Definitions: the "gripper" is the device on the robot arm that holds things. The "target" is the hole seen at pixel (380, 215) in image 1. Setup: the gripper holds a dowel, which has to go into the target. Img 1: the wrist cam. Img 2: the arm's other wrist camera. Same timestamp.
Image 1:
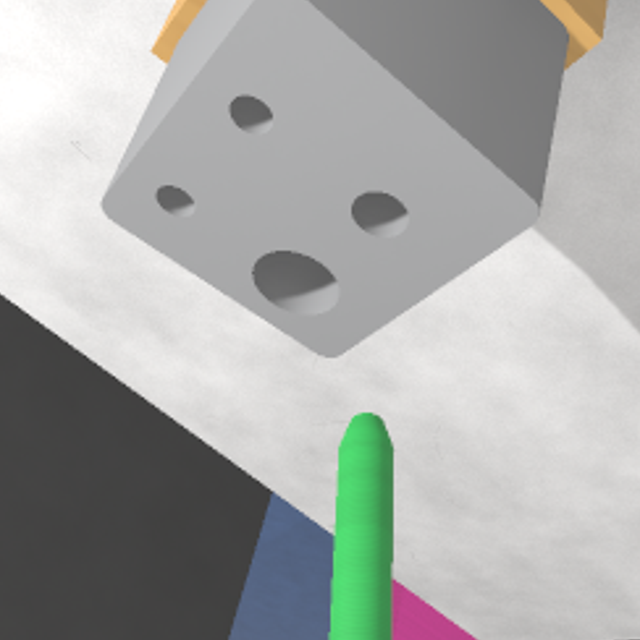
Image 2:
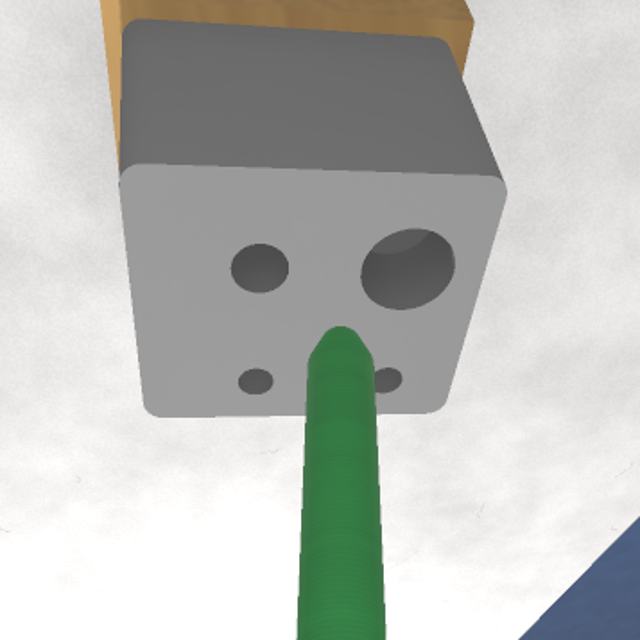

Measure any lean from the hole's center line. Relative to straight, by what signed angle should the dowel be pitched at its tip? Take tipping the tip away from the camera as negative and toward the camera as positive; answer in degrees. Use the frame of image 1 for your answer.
+4°
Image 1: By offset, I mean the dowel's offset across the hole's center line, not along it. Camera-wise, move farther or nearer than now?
Nearer
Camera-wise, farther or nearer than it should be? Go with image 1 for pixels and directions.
Farther
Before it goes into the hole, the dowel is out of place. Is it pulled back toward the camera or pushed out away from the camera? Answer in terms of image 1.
Pushed out
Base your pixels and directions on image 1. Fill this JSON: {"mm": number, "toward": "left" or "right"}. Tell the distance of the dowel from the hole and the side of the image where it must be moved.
{"mm": 6.6, "toward": "left"}
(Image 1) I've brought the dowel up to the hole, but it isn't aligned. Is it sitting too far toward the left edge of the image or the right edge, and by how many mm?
The right edge, 6.6 mm
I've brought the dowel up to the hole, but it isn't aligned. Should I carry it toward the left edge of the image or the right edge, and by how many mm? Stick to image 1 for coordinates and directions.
The left edge, 6.6 mm
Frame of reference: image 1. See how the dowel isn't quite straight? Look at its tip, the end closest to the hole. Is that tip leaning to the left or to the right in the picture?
Left
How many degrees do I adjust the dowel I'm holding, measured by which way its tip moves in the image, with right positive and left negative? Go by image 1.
10°
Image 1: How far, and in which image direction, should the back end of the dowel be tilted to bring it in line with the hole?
10° to the left
